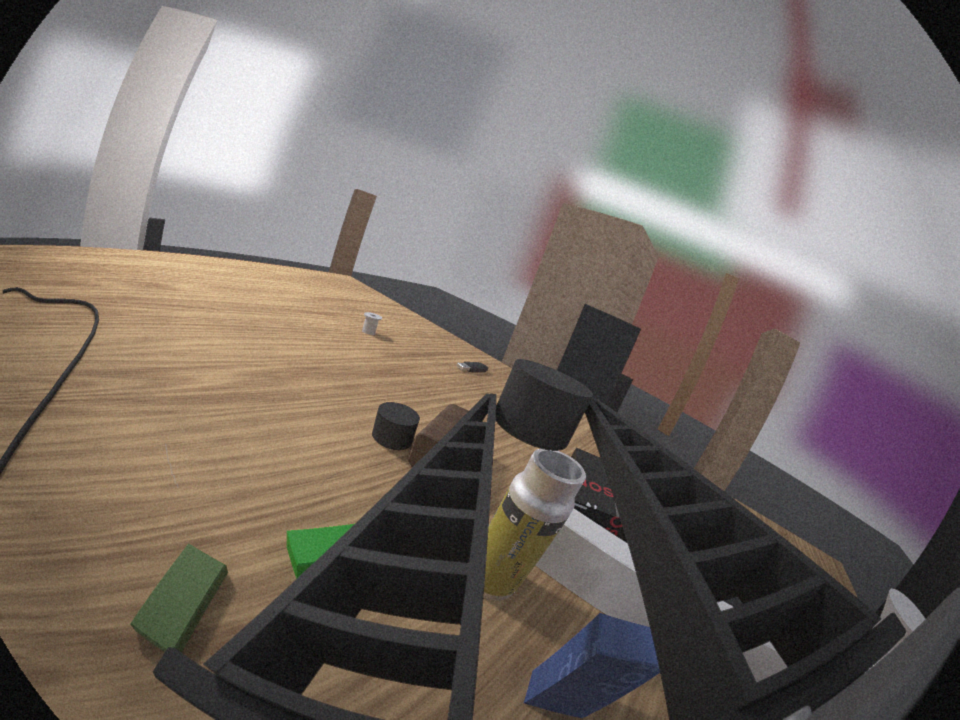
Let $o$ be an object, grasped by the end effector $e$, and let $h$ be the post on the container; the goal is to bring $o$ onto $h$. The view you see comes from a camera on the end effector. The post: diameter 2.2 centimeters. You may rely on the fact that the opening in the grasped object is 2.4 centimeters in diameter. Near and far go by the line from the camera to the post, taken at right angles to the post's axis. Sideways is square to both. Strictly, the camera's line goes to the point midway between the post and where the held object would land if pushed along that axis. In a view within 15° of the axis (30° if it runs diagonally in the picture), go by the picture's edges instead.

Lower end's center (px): [530, 428]
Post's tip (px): [560, 464]
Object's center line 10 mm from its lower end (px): [542, 403]
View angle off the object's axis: 70 deg
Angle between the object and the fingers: 96 deg
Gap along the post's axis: 10 mm
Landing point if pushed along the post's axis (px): [519, 451]
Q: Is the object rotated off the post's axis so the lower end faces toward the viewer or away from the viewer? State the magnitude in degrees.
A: 3 deg toward
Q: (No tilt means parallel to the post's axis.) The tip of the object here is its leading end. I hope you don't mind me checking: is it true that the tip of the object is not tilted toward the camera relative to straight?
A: No
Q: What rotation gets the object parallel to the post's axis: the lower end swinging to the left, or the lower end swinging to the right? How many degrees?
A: 0 deg
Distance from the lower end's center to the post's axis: 16 mm
